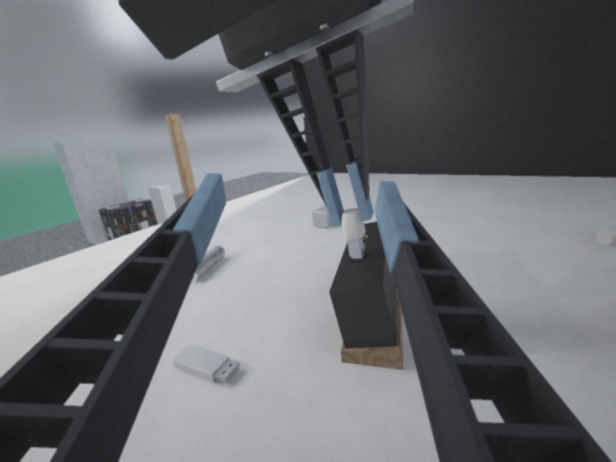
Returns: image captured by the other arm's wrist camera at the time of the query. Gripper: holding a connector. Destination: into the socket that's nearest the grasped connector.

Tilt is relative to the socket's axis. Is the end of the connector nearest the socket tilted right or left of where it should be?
left

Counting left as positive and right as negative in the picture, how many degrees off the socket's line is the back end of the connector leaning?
-3°
